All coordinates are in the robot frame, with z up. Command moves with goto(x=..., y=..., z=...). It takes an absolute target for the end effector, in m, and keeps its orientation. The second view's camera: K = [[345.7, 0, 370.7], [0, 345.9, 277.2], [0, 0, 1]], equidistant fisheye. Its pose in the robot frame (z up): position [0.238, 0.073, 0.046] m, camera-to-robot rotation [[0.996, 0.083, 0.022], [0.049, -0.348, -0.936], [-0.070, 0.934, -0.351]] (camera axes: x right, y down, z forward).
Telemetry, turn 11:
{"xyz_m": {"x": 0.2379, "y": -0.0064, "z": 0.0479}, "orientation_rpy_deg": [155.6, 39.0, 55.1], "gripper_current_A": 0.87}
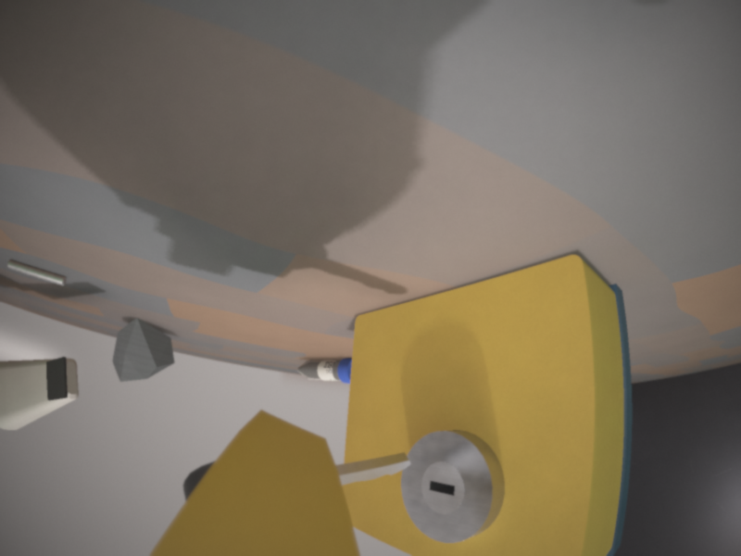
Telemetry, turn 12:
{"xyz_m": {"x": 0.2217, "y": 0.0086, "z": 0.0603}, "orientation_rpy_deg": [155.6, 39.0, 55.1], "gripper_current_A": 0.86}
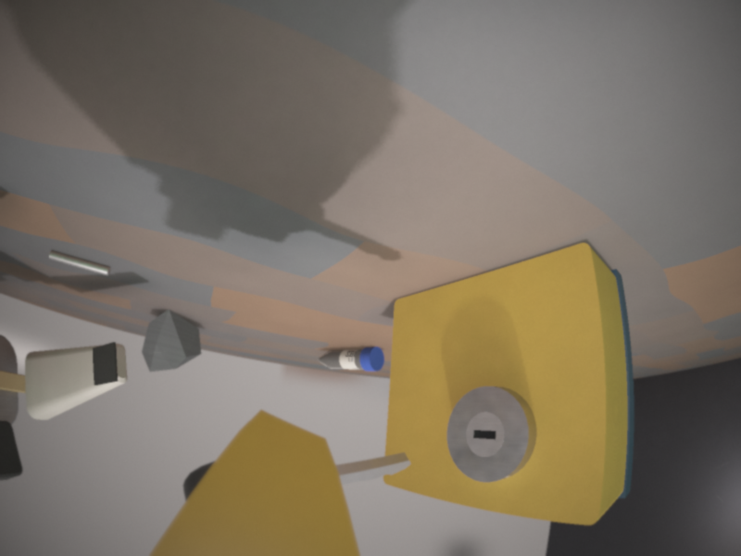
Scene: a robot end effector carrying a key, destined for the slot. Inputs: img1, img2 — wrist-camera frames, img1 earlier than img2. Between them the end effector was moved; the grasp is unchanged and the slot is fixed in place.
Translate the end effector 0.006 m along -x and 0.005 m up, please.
goto(x=0.2157, y=0.0086, z=0.0653)
